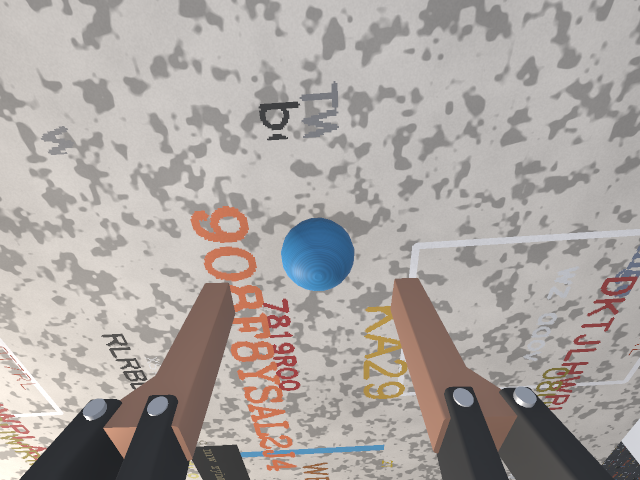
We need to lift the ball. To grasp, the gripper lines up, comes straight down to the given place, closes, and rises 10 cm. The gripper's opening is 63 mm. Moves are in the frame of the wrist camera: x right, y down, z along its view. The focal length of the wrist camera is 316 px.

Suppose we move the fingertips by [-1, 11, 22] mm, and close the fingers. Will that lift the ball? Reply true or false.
false
